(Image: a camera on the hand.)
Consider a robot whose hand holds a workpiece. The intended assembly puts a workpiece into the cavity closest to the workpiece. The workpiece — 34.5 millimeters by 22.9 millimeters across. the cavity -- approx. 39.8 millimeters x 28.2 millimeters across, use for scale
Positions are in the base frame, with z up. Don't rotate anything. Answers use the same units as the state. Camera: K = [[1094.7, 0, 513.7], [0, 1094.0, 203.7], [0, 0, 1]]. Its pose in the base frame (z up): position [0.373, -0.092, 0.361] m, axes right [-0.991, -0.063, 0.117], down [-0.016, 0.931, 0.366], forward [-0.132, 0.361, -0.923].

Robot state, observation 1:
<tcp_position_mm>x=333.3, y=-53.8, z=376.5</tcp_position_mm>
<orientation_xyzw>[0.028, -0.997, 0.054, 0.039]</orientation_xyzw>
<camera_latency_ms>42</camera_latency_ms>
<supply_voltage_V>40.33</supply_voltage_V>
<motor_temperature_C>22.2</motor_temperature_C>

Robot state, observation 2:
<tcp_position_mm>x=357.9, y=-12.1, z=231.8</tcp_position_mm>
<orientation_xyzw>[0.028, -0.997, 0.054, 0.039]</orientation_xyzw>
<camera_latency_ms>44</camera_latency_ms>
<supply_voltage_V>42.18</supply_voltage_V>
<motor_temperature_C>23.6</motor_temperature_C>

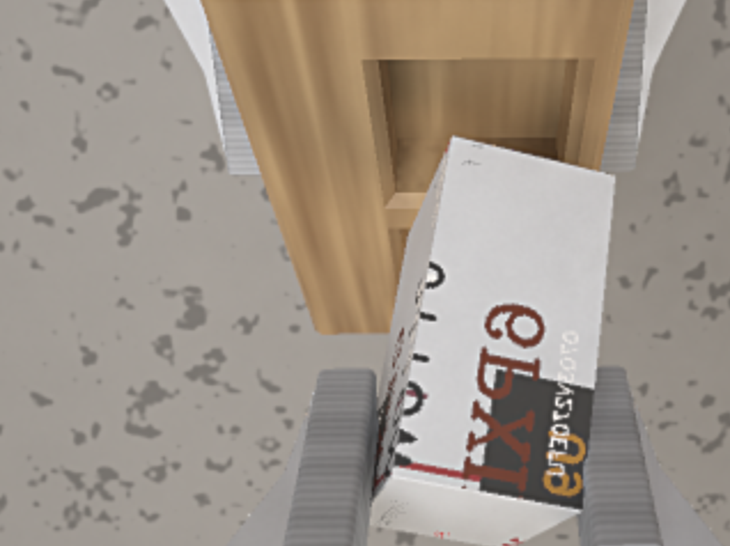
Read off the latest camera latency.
44 ms
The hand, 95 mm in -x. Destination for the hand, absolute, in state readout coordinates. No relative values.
x=262.9, y=-12.1, z=231.8
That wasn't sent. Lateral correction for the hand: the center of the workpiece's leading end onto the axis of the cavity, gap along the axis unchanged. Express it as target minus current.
x=3.3, y=1.8, z=-1.6
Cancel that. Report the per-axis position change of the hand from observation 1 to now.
x=24.6, y=41.7, z=-144.7
